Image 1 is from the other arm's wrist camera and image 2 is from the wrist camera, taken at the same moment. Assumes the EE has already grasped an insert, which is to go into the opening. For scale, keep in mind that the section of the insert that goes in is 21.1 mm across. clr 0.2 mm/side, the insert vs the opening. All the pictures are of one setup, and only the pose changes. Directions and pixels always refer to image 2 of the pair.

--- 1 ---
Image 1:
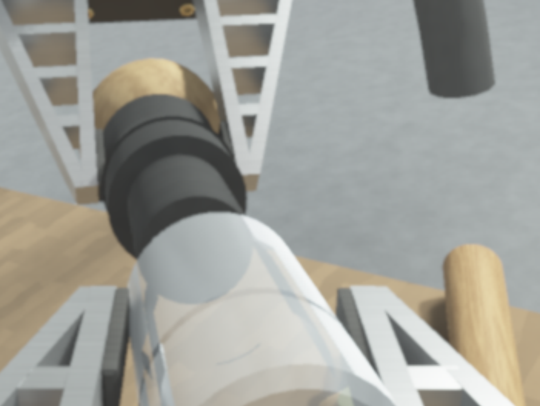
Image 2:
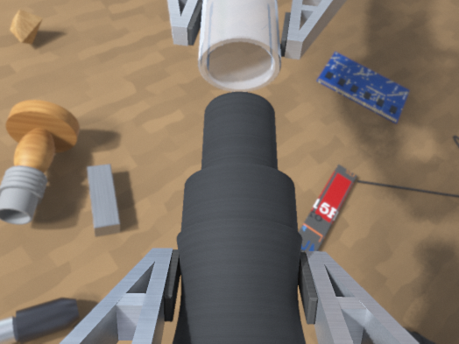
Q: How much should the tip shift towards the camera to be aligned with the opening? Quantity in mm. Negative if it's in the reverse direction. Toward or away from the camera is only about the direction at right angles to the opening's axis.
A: 0

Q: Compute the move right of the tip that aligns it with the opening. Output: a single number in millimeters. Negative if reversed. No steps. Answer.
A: 0

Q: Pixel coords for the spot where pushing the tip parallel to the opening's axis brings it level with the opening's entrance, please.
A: [239, 67]

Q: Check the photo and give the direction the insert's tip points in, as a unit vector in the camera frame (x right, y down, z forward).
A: [0.01, -0.84, 0.54]

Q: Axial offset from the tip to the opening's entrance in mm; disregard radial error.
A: 18 mm

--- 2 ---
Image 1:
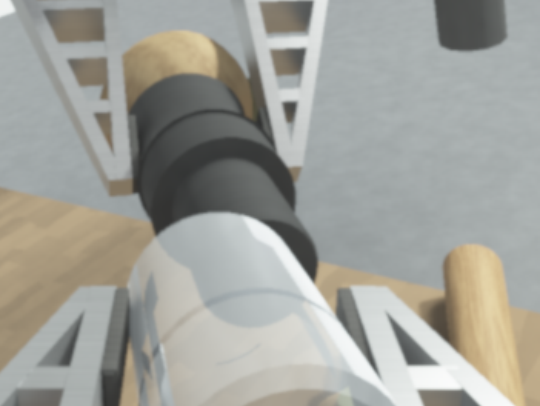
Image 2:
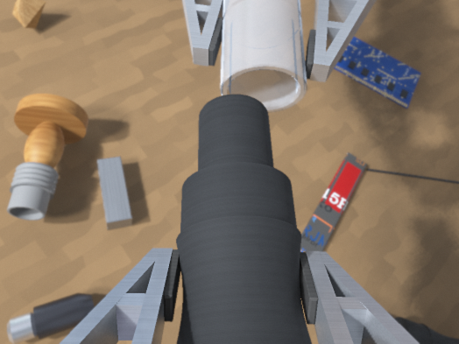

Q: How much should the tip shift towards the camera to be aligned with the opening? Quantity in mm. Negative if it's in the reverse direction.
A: 1

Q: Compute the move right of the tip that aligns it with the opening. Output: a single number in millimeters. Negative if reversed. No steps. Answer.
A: 9

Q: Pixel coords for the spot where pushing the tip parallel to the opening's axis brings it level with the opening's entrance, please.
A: [233, 92]

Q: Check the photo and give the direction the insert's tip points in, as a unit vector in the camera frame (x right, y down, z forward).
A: [-0.03, -0.82, 0.57]

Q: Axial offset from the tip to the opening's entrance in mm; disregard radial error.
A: 8 mm
